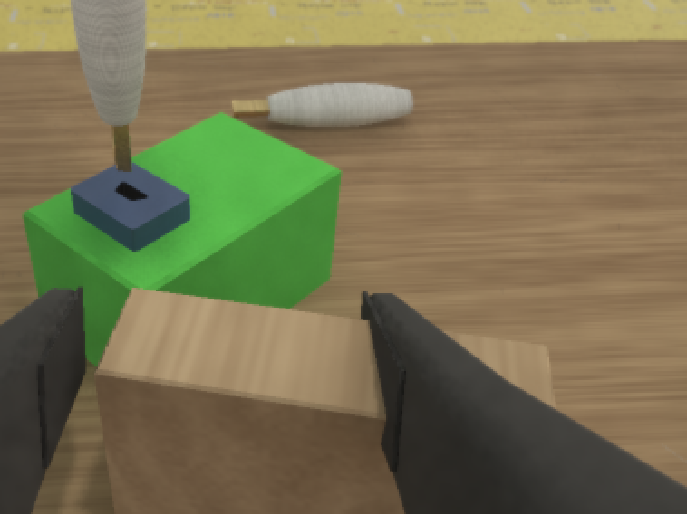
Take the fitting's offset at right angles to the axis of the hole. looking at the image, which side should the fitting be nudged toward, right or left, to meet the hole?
right
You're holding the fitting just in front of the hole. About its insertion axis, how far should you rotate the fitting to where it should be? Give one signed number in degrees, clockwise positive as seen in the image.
-32°
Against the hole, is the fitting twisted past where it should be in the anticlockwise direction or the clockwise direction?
clockwise
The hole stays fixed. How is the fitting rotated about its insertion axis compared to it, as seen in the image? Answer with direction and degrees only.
clockwise 32 degrees
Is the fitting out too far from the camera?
Yes
